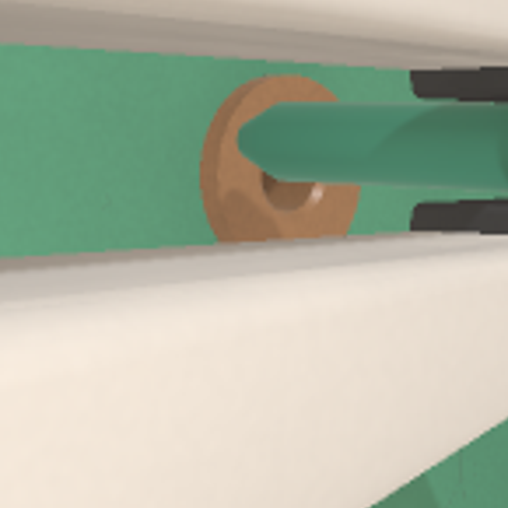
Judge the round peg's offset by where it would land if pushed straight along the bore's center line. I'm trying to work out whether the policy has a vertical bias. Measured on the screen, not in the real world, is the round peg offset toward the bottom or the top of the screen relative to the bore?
Top

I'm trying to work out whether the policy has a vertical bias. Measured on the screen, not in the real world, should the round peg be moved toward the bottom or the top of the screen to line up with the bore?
Bottom

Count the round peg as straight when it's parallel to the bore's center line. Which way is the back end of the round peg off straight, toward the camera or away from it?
Away from the camera, by 2°.

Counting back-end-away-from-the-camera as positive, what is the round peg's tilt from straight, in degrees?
2 degrees

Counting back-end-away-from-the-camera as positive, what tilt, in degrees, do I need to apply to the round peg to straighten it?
-2 degrees

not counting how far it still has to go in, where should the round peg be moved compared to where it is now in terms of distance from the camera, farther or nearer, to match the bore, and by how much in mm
farther, 11.5 mm
